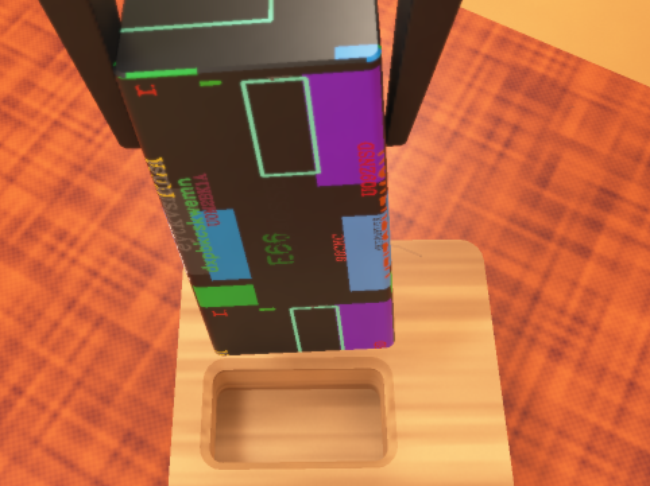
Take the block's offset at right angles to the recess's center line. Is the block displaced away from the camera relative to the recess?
Yes
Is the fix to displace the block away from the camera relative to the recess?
No
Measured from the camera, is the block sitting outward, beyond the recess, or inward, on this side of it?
Outward
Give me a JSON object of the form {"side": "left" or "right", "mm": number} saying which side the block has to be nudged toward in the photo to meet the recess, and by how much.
{"side": "left", "mm": 1.2}
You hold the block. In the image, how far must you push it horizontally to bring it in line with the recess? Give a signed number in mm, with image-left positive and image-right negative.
+1.2 mm
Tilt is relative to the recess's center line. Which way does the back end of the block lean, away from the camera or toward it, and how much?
Away from the camera, 4 degrees.
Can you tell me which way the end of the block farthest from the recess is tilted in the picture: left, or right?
Left
